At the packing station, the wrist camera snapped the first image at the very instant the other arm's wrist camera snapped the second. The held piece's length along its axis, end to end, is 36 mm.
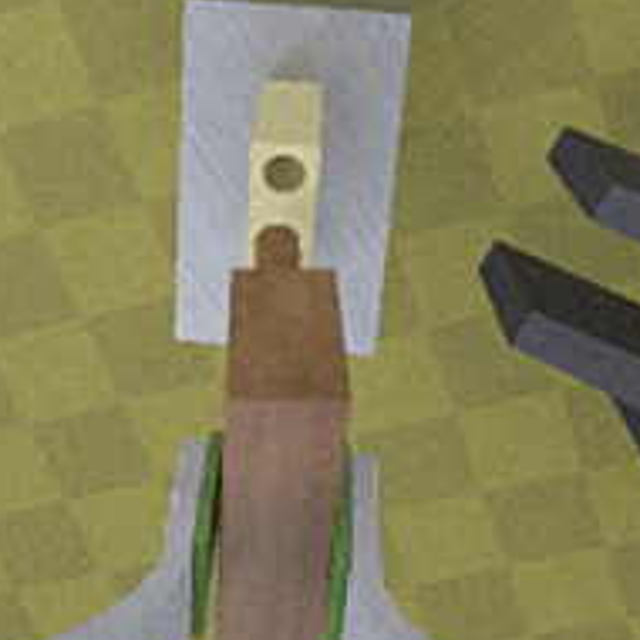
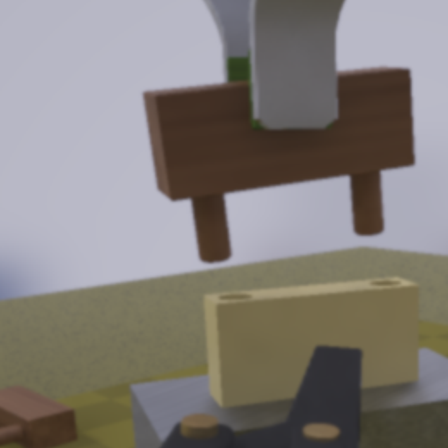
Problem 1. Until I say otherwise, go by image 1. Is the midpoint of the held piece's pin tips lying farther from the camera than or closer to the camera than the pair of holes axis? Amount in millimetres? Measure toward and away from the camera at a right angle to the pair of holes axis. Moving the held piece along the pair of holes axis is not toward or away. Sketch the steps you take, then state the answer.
Image 1: leading end at (271, 324), pair of holes at (277, 263)
Image 2: leading end at (294, 245), pair of holes at (313, 289)
Let g be the gap along the axis, d the offset away from image 1's camera, and s the offset to the right in image 1
s ≈ -0.1 mm
In image 1 it looks 9.5 mm out along the axis: 0.62 g + 0.78 d = 9.5
In image 2 it looks 10.0 mm out along the axis: 0.98 g - 0.05 d - 0.17 s = 10.0
Solving: g = 10.4 mm, d = 3.9 mm
Final answer: farther, 3.9 mm

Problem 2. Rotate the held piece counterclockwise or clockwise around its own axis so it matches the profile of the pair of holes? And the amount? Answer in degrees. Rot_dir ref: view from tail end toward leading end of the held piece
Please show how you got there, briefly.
Across its leading end, its midline runs from (250, 324) to (291, 324)
Matched to the pair of holes, that would run from (250, 324) to (291, 324)
So it's rolled about 0°
Final answer: 0°

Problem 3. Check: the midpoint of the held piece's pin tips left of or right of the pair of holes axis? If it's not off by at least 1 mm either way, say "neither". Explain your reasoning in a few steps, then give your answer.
Leading end at (271, 324), pair of holes at (277, 263)
Gap along the axis ≈ 10.4 mm
Pushed straight in, it lands at (275, 282)
Its miss has a component of 0.5 px left
Scale that way ≈ 5.59 px/mm
Offset = 0.5 / 5.59 = 0.1 mm
Final answer: neither

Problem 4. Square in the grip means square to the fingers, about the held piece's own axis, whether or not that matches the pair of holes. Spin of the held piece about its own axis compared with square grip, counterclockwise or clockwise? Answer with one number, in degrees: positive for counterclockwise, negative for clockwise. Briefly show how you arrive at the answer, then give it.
Across its leading end, its midline runs from (250, 324) to (291, 324)
Square in the fingers, that would run from (250, 324) to (291, 324)
So it's rolled about 0°
Final answer: 0

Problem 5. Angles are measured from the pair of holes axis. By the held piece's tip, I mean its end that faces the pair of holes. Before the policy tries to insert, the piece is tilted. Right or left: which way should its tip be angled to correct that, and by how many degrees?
Right, 6 degrees

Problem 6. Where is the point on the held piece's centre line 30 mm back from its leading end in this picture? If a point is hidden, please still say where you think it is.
(275, 508)

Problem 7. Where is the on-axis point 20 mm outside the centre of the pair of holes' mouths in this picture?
(269, 349)

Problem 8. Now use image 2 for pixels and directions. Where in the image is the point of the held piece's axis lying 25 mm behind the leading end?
(283, 132)

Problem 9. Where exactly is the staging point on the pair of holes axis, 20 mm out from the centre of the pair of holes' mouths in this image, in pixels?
(310, 201)

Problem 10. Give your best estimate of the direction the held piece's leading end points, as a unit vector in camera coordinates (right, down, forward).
[0.07, 0.93, 0.36]

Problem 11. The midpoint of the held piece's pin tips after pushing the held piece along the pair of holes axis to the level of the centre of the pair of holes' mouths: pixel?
(296, 291)

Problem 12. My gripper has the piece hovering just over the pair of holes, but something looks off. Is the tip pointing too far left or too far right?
Too far right.

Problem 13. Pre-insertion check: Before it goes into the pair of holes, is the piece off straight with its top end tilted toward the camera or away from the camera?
Its top end is tilted 7° toward the camera.

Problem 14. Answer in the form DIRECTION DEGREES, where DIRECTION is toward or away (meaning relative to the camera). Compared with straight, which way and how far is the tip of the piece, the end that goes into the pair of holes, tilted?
away 7
